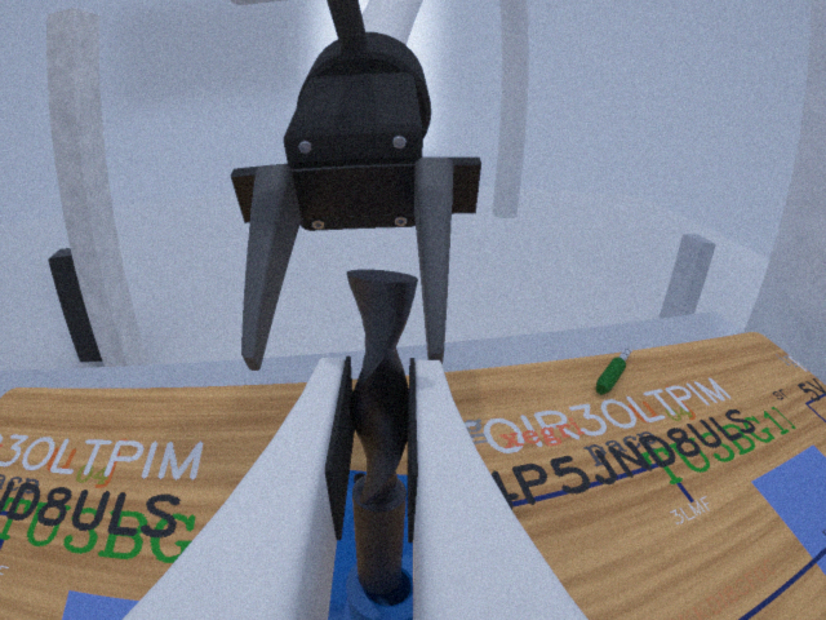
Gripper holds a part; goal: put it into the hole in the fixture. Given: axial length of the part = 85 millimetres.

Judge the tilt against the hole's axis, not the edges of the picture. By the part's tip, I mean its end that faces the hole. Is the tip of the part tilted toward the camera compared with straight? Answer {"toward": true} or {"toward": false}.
{"toward": true}
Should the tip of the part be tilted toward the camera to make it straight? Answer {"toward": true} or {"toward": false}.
{"toward": false}
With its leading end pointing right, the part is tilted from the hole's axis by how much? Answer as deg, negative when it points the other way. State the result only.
0
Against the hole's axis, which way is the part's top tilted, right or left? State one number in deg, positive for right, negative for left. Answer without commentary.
0
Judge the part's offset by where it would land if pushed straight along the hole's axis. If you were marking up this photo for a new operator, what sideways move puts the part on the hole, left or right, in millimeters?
Right, 2.4 mm
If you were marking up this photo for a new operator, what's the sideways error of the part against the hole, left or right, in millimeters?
Left, 2.4 mm
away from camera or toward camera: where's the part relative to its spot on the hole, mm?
away from camera, 1.9 mm
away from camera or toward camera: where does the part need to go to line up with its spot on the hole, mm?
toward camera, 1.9 mm
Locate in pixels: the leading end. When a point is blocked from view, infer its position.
x=379, y=578
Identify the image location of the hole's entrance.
x=388, y=585
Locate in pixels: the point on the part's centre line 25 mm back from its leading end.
x=379, y=525
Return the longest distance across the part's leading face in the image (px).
34 px
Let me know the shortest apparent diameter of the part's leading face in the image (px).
27 px
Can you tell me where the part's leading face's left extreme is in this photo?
x=362, y=577
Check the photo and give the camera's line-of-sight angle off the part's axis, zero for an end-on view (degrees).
30°
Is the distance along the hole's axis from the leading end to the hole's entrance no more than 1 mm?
yes
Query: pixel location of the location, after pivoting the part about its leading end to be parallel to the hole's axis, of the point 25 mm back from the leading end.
x=379, y=531
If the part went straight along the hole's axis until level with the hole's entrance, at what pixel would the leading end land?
x=379, y=579
